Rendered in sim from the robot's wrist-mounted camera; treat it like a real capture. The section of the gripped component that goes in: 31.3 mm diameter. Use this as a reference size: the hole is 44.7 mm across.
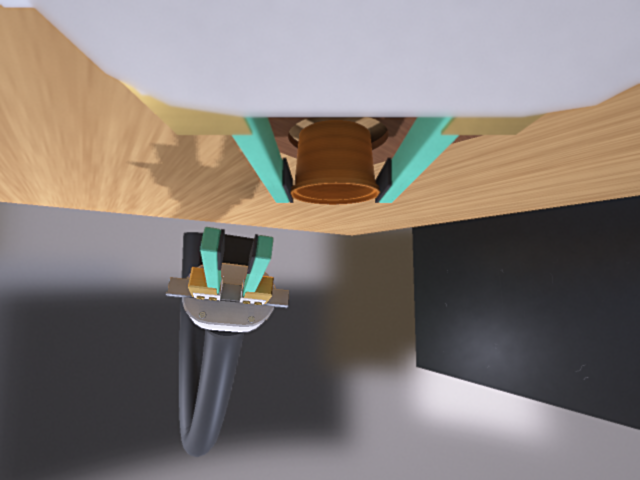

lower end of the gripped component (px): (334, 136)
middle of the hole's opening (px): (337, 138)
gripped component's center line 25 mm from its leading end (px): (334, 192)
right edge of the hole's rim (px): (388, 137)
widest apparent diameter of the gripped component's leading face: 71 px
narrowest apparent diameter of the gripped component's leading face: 30 px
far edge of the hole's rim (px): (337, 156)
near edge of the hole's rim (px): (338, 113)
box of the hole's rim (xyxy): [288, 113, 388, 156]
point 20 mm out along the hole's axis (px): (338, 181)
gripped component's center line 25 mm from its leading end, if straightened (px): (334, 192)
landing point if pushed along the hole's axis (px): (334, 136)
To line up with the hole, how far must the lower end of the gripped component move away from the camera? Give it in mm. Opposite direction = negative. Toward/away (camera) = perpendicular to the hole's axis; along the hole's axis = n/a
2.0
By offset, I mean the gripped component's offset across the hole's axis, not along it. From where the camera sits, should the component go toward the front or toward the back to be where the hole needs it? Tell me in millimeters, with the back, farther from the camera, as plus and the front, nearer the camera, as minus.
+2.0 mm
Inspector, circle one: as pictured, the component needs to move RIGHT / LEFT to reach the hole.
Right
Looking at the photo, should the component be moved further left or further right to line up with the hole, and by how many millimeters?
Further right, 1.5 mm
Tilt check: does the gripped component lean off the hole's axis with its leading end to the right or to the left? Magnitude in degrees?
0 degrees
